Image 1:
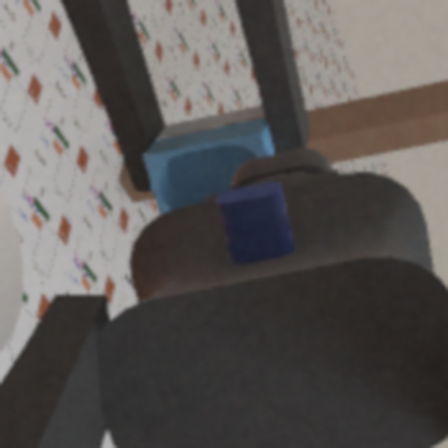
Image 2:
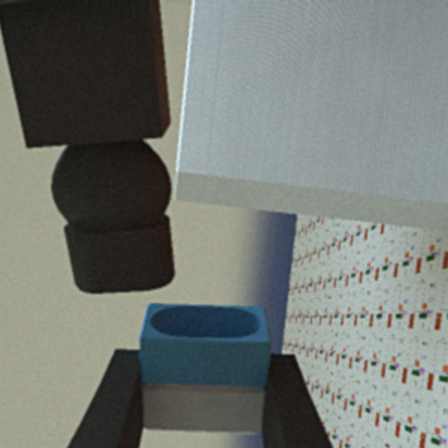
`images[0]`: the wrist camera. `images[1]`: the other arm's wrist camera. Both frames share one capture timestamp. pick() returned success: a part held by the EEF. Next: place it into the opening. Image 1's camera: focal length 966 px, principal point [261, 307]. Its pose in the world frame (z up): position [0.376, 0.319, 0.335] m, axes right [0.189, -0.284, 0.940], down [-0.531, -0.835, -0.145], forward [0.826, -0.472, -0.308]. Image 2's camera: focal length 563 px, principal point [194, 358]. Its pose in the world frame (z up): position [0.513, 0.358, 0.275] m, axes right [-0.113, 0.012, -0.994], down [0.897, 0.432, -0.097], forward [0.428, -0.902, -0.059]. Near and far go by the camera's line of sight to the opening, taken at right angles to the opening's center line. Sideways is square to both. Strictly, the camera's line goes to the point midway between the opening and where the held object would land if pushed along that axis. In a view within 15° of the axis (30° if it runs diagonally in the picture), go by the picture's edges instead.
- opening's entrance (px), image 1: [211, 181]
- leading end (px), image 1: [283, 179]
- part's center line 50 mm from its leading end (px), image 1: [282, 280]
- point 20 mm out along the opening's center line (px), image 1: [194, 215]
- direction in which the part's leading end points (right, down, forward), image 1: [0.02, -0.43, 0.90]
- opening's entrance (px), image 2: [205, 321]
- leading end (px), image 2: [125, 281]
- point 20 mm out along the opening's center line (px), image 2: [208, 228]
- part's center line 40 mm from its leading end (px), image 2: [92, 60]
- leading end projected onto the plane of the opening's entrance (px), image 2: [127, 319]
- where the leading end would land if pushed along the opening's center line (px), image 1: [287, 166]
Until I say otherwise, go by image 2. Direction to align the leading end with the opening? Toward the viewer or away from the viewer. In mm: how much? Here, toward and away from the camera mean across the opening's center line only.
toward, 1 mm
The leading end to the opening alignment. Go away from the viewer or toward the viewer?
toward
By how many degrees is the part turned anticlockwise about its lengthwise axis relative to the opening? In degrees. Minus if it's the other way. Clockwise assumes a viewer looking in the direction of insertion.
-1
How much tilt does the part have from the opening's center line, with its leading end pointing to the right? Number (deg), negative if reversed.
+6
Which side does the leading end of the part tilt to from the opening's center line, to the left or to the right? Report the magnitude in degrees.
right, 6°
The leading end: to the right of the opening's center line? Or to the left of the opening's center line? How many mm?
left, 16 mm
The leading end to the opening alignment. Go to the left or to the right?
right
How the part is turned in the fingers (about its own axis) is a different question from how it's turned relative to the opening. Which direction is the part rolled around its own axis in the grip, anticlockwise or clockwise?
anticlockwise
